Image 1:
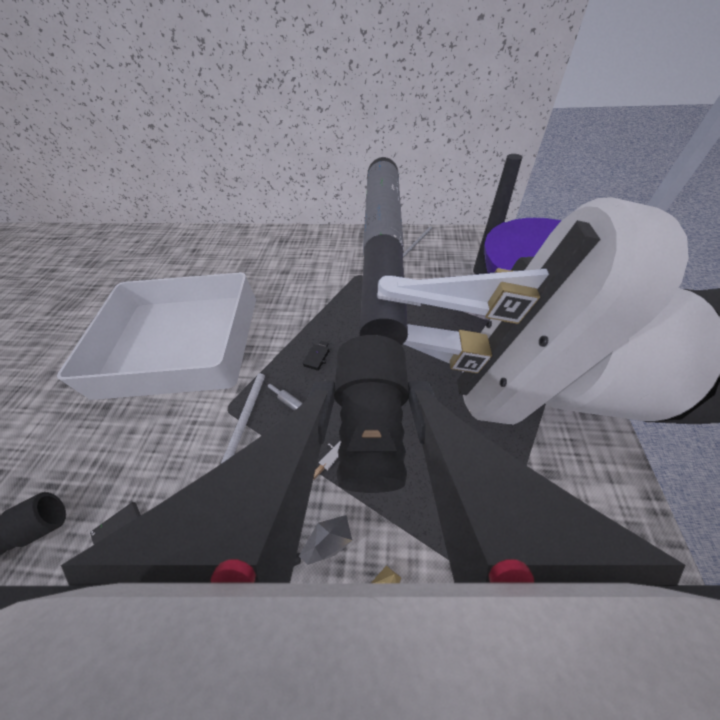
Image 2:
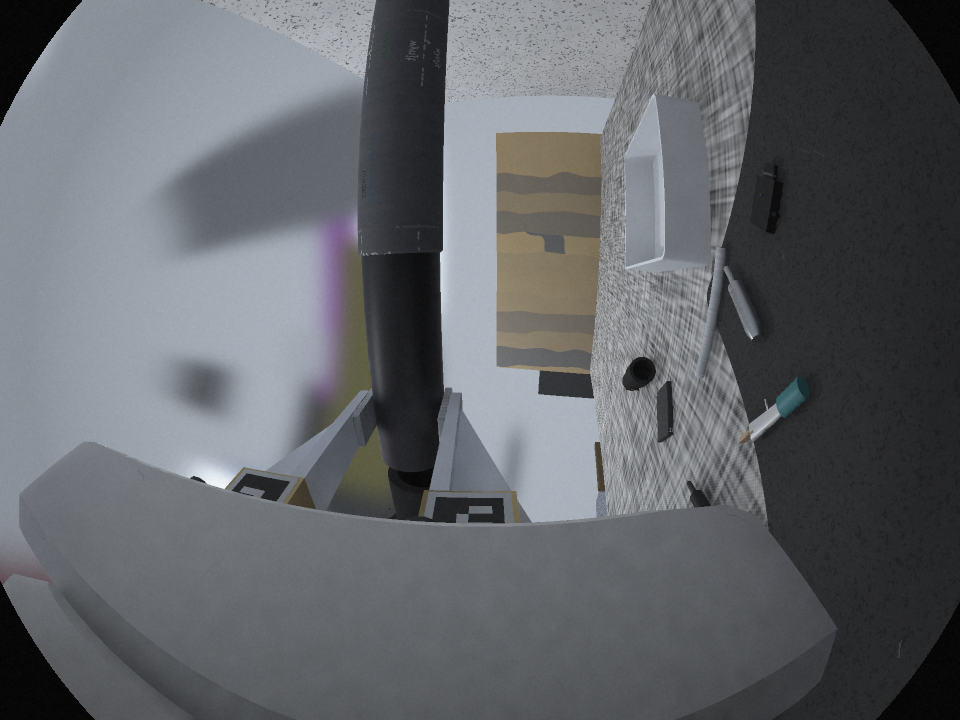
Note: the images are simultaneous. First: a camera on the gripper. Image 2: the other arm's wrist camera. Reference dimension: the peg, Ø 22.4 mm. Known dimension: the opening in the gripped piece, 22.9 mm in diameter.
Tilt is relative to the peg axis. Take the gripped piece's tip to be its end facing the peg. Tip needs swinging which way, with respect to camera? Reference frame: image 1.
Away from the camera.
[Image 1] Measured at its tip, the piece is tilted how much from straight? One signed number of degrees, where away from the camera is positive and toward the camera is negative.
-2°
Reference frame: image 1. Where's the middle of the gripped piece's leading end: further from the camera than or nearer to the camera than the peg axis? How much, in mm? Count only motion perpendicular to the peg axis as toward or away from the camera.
further, 2 mm
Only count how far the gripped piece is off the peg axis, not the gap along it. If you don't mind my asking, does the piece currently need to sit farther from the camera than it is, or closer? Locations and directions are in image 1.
closer
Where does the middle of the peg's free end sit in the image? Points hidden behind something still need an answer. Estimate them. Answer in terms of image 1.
(383, 335)
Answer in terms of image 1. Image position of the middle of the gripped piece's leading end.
(371, 356)
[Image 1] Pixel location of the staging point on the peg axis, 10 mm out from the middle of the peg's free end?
(383, 352)
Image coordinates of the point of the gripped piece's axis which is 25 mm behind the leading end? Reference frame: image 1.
(371, 407)
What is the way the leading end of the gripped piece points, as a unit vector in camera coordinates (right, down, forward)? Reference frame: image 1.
[0.00, -0.81, 0.59]
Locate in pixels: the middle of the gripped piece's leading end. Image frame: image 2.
(428, 468)
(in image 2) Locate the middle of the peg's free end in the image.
(414, 452)
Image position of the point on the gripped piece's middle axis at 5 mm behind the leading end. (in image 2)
(429, 479)
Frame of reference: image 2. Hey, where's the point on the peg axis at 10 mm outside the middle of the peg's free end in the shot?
(417, 475)
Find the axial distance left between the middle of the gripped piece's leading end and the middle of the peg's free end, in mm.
10 mm
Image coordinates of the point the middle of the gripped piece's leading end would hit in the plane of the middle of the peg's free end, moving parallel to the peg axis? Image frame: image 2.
(426, 445)
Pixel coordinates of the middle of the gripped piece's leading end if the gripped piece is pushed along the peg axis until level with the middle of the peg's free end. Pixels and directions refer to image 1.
(371, 338)
